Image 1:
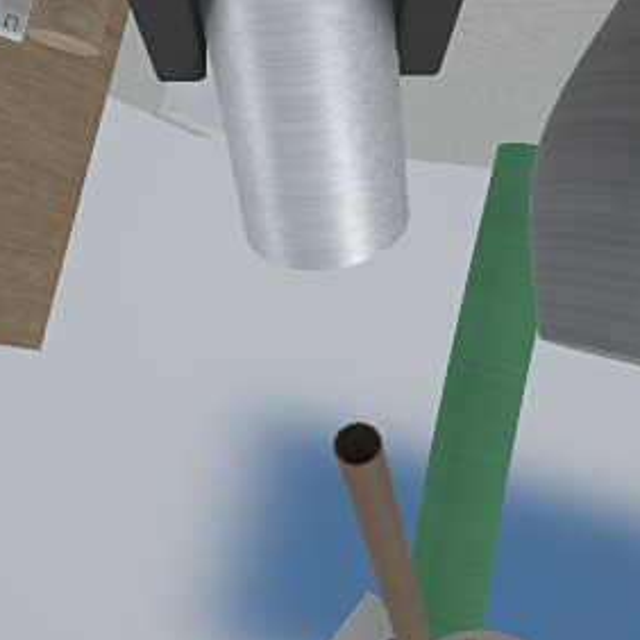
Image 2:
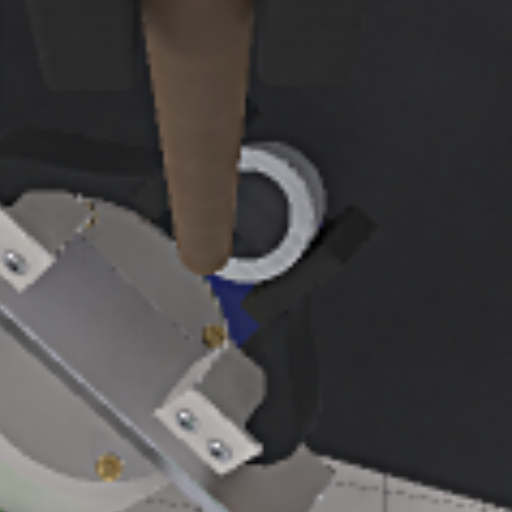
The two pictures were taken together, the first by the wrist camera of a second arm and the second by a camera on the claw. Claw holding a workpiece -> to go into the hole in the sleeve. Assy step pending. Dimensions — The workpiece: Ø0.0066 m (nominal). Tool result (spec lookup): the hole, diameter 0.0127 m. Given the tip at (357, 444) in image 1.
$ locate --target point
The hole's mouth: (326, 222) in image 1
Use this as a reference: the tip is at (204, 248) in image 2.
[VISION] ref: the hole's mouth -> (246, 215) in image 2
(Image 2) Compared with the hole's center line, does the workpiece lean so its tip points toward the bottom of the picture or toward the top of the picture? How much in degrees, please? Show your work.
Tip at (204, 248)
50 mm back along its center line: (202, 183)
If it were straight, that would be at (144, 292)
The difference has a component of 108.1 px toward the top of the picture
At about 10.6 px/mm, that's 108.1 / 10.6 = 10.2 mm
Its rear end leans asin(10.2 / 50) = 12° that way, so its tip points toward the bottom of the picture
Answer: down, 12 degrees

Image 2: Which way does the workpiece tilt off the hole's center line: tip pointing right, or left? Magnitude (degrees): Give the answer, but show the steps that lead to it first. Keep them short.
Tip at (204, 248)
50 mm back along its center line: (202, 183)
If it were straight, that would be at (144, 292)
The difference has a component of 57.2 px right
At about 10.48 px/mm, that's 57.2 / 10.48 = 5.5 mm
Its rear end leans asin(5.5 / 50) = 6° that way, so its tip points left
Answer: left, 6 degrees

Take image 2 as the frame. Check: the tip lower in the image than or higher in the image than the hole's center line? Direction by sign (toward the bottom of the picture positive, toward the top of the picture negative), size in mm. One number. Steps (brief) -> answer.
Tip at (204, 248), hole at (246, 215)
Gap along the axis ≈ 34.4 mm
Pushed straight in, it lands at (232, 228)
Its miss has a component of 13.0 px toward the bottom of the picture
Scale that way ≈ 7.17 px/mm
Offset = 13.0 / 7.17 = 1.8 mm
Answer: 1.8

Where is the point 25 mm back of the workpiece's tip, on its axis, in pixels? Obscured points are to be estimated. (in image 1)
(380, 523)

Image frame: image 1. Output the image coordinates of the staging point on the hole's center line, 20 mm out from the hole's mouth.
(344, 351)

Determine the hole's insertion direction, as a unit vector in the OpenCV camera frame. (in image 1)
[-0.13, -0.79, -0.60]

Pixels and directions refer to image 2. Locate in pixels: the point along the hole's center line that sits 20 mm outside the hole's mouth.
(232, 225)

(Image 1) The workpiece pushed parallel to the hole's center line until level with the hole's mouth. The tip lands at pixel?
(328, 235)

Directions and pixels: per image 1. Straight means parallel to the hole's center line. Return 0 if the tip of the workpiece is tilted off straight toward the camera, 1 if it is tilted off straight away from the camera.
0

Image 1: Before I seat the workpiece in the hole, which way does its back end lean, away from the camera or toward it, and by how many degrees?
Away from the camera, by 13 degrees.
